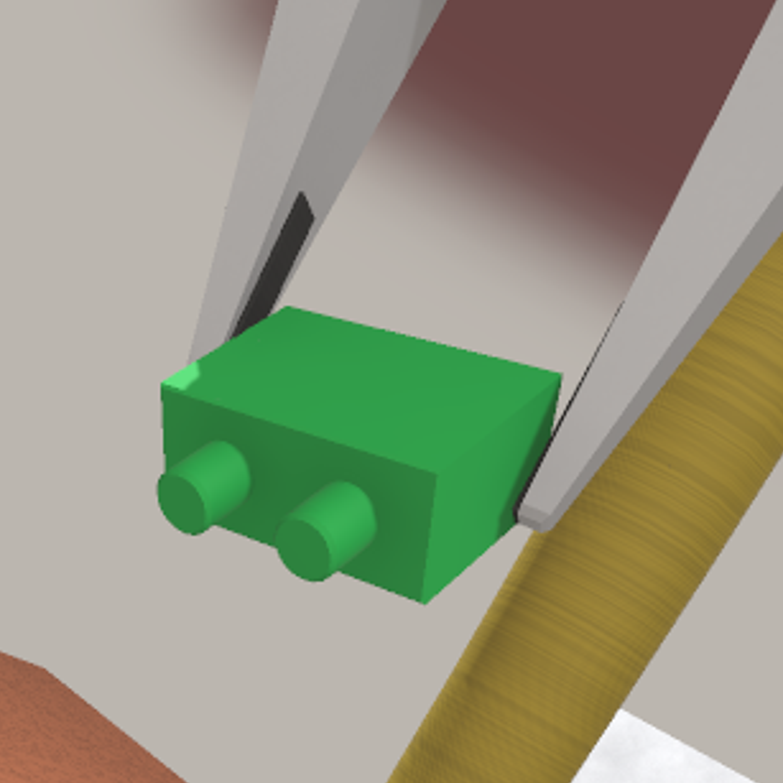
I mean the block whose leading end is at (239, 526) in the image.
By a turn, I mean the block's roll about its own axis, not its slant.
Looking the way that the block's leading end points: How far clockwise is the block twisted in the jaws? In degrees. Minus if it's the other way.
10.4
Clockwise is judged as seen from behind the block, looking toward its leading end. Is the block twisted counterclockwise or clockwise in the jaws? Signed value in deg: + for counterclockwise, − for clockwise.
-10.4
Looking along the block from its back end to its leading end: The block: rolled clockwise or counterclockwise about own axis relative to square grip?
Clockwise
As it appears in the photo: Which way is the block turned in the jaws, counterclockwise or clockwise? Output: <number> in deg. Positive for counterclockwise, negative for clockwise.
10.4
